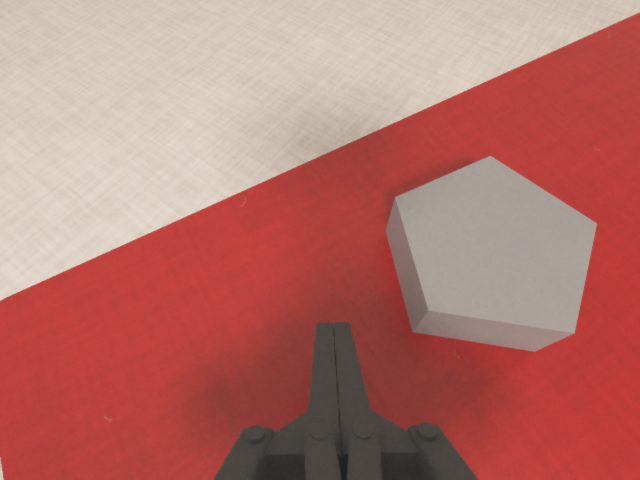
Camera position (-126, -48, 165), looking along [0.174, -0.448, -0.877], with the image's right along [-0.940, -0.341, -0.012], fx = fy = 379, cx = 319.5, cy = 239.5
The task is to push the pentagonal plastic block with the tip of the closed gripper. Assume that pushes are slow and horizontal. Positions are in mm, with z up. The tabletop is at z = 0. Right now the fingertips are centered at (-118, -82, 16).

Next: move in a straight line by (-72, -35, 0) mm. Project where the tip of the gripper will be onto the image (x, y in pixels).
(534, 324)

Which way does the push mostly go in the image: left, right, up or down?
right

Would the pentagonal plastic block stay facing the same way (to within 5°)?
No
